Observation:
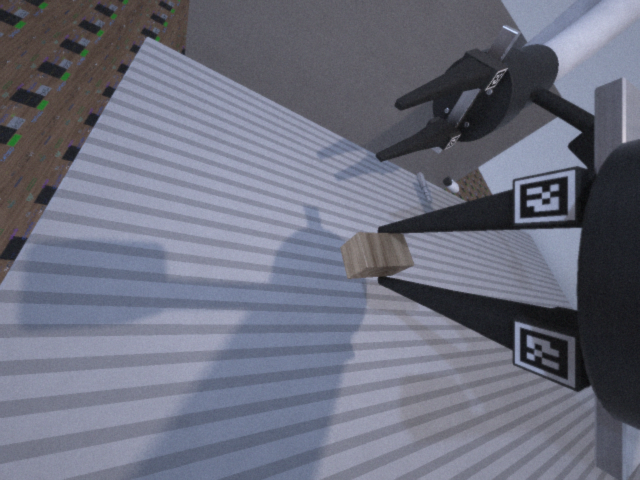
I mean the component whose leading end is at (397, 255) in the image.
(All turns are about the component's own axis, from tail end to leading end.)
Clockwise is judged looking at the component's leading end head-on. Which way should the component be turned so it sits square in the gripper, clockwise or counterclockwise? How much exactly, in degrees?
Counterclockwise, 26°

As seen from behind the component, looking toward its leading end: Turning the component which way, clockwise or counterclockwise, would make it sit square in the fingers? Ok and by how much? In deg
Clockwise, 26°

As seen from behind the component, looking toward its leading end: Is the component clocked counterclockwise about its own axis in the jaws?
Yes
